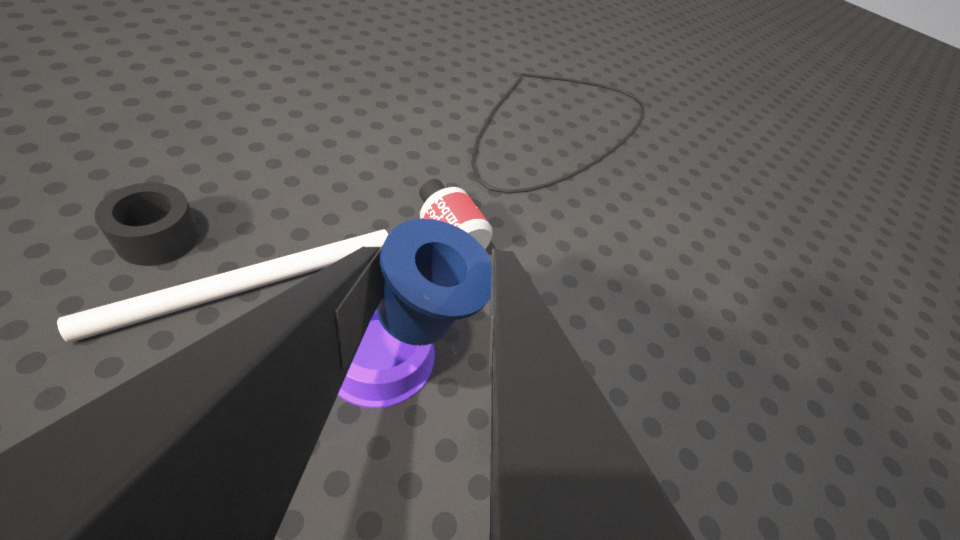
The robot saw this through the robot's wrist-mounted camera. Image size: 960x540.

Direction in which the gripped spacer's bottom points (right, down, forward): [-0.40, 0.58, 0.71]
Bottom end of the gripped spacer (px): [414, 310]
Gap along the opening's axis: 25 mm
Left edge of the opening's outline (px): [338, 331]
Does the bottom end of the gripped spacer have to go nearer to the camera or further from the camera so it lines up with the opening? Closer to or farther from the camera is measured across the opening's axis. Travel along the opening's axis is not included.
Further
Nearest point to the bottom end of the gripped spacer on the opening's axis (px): [380, 292]
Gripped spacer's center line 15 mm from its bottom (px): [430, 283]
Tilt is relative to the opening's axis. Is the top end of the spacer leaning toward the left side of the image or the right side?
Right side
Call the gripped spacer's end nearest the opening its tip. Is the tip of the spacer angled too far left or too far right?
Too far left
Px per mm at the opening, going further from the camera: 2.5
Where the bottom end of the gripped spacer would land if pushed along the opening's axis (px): [409, 349]
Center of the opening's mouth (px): [379, 333]
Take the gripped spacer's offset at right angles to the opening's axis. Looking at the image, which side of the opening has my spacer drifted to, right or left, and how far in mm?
Right, 11 mm
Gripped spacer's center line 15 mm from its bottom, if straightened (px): [418, 281]
